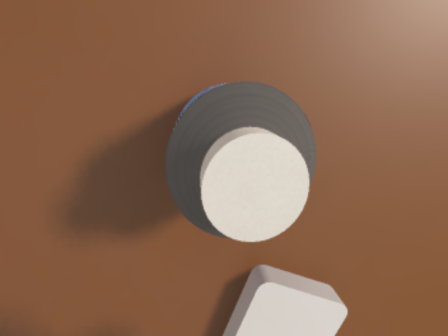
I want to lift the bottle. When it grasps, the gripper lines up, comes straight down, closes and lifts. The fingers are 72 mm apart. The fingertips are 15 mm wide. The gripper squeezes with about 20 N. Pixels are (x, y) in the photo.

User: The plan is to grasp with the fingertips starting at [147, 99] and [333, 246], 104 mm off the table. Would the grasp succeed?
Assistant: Yes
